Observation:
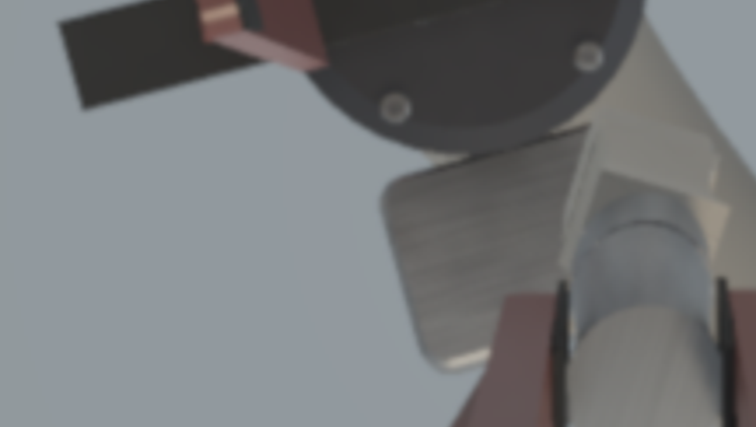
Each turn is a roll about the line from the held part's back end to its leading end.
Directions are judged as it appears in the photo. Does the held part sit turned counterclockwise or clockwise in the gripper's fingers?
clockwise
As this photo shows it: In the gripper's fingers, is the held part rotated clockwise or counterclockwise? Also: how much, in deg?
18° clockwise
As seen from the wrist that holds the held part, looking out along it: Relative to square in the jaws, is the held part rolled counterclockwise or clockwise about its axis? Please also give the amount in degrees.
18° clockwise
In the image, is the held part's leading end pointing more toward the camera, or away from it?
away
